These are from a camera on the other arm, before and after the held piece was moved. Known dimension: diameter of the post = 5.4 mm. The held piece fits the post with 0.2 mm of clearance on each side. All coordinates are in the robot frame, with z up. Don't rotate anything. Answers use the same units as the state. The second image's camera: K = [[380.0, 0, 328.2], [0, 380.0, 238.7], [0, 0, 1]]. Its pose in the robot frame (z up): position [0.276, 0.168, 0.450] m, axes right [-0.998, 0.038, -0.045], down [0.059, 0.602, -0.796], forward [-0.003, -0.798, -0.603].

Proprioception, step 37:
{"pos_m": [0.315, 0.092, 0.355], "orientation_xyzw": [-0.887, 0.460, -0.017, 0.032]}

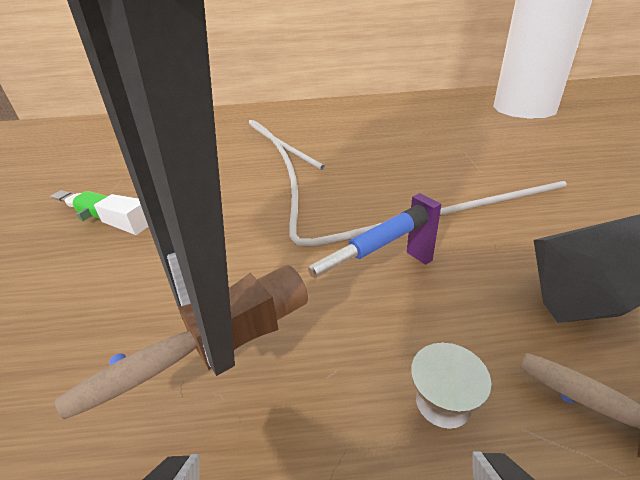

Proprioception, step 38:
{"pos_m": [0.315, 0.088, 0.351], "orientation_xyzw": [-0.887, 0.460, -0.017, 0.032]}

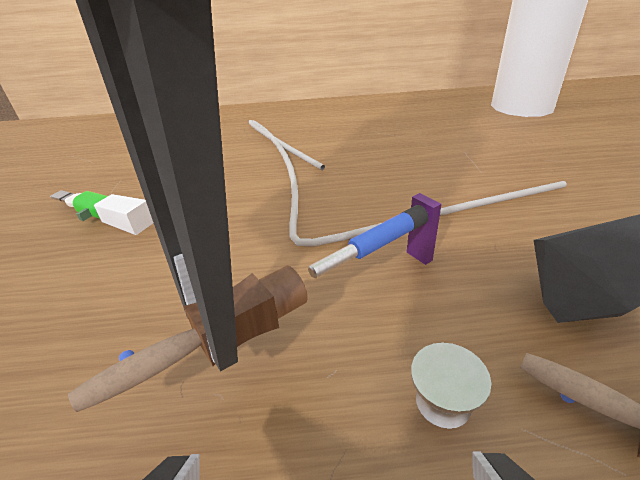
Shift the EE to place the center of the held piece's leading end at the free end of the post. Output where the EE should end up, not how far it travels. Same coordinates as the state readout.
[0.309, 0.082, 0.351]
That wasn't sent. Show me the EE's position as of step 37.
[0.315, 0.092, 0.355]
